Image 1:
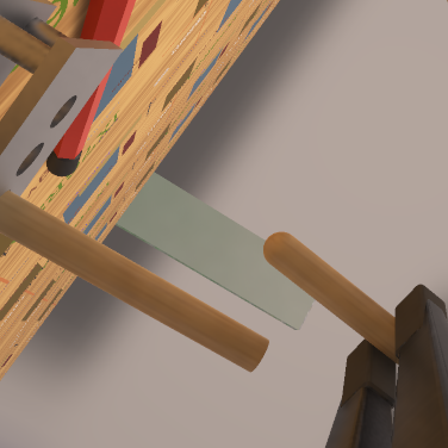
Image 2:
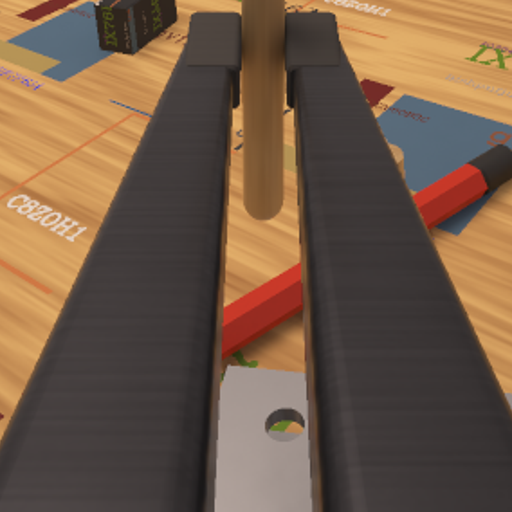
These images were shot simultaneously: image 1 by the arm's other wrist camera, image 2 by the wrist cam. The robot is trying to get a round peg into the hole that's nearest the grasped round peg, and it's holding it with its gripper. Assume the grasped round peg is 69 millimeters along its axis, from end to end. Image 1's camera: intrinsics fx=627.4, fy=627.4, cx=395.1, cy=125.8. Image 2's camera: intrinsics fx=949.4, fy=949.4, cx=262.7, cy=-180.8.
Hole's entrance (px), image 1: (63,111)
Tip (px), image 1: (267,238)
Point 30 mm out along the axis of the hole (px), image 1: (209,201)
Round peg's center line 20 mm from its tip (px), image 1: (346,301)
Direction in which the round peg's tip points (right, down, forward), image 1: [-0.75, -0.65, -0.15]
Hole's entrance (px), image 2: (284,424)
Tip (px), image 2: (263,215)
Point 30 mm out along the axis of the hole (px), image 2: (270,279)
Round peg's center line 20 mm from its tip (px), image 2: (263,112)
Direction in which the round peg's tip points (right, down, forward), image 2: [0.00, 0.95, 0.30]
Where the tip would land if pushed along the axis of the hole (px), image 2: (284,427)
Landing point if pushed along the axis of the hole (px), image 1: (62,112)
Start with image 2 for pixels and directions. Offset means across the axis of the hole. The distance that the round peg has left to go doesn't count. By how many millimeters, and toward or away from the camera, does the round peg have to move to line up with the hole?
0.7 mm away from the camera.
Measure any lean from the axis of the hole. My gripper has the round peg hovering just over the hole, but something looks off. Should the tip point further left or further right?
Further right.
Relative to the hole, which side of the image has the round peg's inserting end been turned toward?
Left
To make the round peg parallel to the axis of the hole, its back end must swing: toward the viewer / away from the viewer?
Away
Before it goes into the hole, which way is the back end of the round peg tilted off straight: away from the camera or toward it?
The back end is tilted 4.9° toward the camera.
